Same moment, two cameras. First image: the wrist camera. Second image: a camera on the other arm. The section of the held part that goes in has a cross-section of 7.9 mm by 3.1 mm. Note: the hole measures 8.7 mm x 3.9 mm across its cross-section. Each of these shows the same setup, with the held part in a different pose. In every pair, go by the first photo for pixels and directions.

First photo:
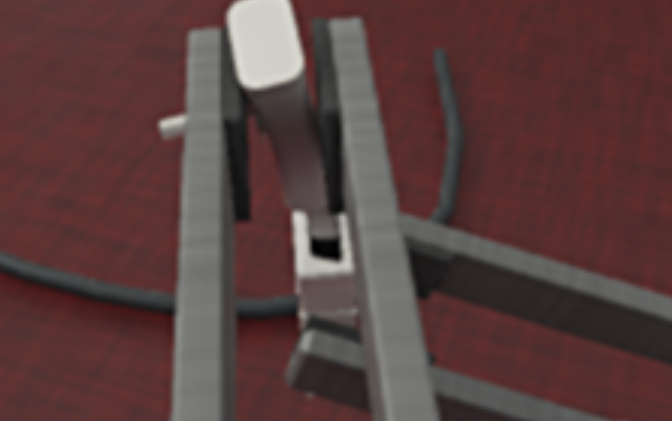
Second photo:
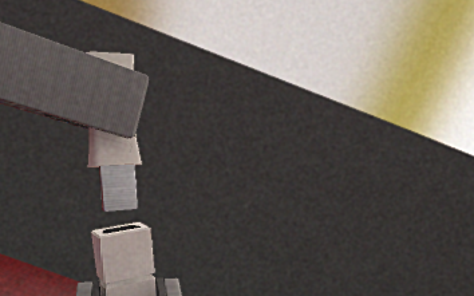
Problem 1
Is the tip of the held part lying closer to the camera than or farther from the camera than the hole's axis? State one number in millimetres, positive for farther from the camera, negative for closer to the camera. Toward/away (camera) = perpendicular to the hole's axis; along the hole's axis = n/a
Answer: 0.1

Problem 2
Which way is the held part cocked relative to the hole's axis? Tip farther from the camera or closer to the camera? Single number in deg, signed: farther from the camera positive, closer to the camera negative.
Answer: -4.3

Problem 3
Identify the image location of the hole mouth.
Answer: (324, 229)

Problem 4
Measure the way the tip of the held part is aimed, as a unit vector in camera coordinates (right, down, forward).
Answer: [0.17, 0.62, 0.76]

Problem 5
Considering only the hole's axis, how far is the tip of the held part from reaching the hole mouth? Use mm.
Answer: 4.0 mm

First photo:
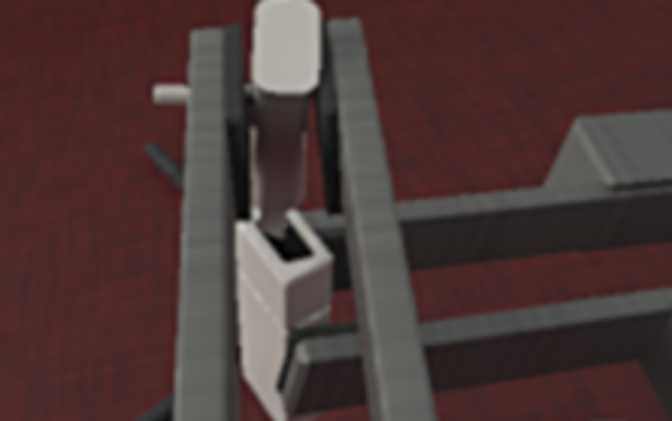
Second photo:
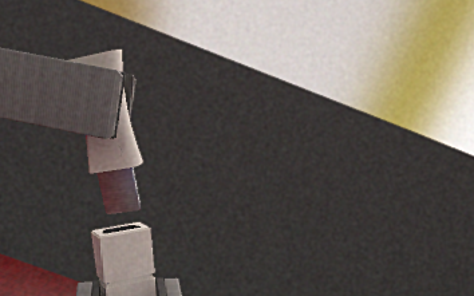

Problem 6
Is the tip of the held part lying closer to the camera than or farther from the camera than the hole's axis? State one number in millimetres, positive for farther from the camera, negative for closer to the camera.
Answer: 1.3

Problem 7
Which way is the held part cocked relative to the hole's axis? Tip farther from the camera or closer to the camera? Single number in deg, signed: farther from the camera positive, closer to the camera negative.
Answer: 4.9

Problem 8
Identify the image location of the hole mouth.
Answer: (282, 235)

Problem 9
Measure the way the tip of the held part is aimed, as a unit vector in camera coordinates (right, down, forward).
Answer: [-0.07, 0.60, 0.80]

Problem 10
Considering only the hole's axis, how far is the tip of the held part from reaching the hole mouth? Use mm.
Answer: 3.7 mm

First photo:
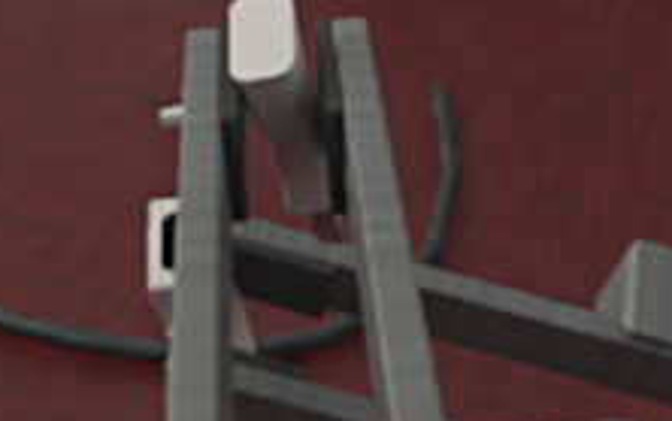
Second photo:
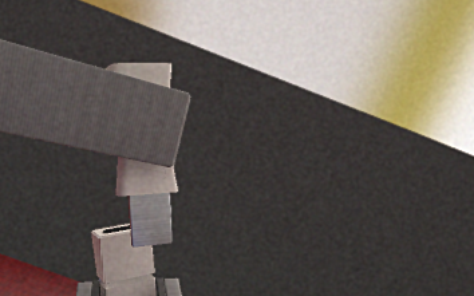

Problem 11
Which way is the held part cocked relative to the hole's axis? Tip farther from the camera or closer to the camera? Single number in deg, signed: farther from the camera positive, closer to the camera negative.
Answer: -5.5

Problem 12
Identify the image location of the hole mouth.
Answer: (177, 240)

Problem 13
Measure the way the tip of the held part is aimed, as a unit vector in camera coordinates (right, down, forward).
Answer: [0.21, 0.66, 0.72]

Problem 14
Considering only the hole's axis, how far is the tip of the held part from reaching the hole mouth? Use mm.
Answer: 0.5 mm
